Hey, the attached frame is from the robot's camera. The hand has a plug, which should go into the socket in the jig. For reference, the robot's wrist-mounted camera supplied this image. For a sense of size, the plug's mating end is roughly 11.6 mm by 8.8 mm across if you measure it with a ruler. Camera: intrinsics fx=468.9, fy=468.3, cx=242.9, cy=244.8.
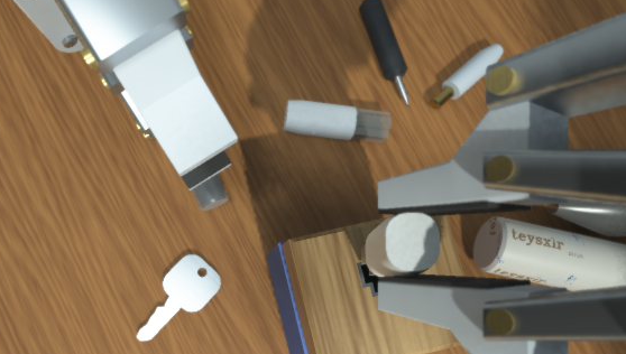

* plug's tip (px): [379, 256]
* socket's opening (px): [381, 270]
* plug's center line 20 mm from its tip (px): [391, 250]
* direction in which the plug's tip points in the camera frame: [0.13, 0.09, 0.99]
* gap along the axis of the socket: 2.1 mm
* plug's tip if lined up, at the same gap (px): [383, 269]
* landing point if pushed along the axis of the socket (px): [377, 256]
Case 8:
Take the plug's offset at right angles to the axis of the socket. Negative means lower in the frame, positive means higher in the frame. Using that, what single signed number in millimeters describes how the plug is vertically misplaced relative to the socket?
+4.4 mm
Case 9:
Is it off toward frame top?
Yes
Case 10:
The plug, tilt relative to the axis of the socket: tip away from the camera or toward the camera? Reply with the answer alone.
away
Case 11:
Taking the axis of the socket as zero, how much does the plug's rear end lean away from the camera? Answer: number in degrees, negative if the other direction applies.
-11
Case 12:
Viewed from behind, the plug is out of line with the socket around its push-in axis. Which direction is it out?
Clockwise
